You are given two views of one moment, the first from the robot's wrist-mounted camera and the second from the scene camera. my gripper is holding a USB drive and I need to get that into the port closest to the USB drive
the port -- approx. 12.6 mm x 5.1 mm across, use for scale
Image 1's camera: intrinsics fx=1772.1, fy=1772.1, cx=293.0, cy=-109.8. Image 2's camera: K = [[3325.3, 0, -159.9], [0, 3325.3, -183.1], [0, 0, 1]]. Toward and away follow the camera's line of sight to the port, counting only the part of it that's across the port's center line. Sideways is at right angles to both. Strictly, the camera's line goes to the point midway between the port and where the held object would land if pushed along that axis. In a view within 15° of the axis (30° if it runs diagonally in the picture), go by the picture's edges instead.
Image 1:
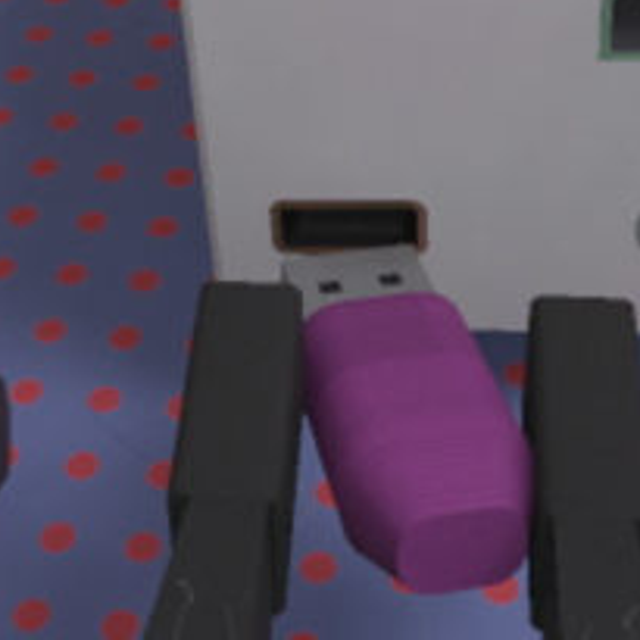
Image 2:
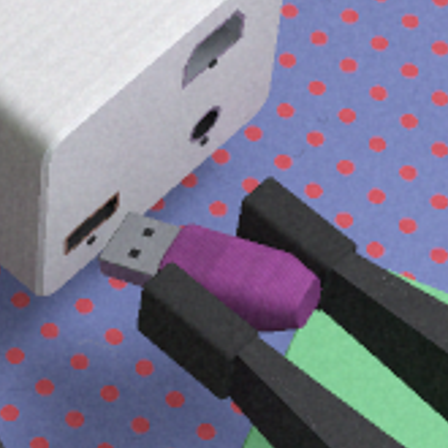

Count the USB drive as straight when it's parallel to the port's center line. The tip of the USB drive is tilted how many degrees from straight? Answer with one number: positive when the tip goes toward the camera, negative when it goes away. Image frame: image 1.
-16°

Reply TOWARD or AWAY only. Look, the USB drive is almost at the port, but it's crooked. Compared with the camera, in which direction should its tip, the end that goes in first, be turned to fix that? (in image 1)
TOWARD

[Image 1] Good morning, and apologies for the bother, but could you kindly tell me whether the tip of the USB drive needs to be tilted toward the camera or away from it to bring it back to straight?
Toward

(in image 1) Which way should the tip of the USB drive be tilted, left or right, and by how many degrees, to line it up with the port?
Right, 14 degrees

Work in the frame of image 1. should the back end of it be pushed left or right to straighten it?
left

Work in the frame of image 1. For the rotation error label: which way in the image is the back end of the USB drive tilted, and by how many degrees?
Right, 14°
